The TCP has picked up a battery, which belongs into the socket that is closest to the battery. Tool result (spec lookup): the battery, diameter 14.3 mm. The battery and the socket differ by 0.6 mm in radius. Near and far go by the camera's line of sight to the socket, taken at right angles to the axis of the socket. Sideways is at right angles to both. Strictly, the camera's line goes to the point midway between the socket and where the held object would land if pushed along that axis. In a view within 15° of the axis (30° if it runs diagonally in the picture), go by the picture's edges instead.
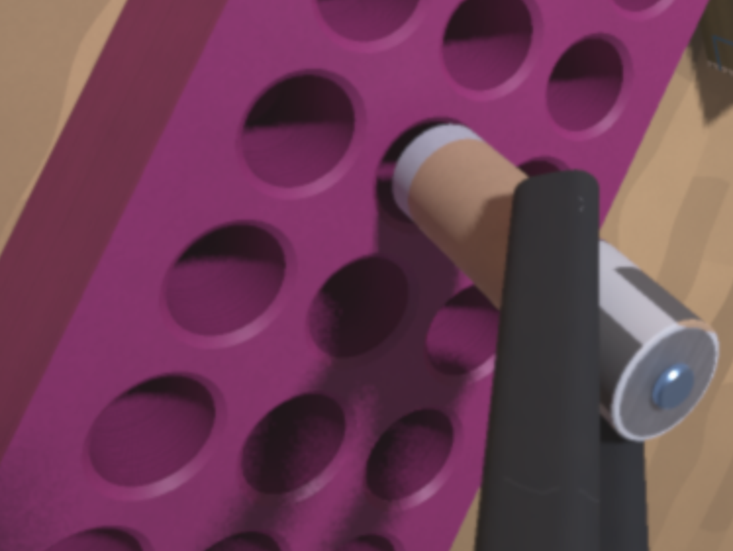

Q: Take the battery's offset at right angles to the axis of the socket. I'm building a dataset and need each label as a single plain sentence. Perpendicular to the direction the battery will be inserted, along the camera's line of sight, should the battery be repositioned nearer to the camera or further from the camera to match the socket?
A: It should be repositioned further from the camera.
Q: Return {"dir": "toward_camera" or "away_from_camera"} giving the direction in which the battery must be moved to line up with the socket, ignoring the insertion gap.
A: {"dir": "away_from_camera"}
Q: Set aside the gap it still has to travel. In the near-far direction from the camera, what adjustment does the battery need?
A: Move it farther from the camera.
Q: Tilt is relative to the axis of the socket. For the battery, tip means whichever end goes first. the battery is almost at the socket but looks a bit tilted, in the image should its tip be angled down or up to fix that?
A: its tip should be angled down.
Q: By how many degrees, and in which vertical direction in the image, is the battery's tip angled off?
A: 5° up
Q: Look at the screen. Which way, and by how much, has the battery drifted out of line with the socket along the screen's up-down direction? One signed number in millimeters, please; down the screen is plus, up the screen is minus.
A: -1.3 mm
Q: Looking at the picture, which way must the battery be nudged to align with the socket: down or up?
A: Down
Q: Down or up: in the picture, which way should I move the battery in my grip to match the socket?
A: down
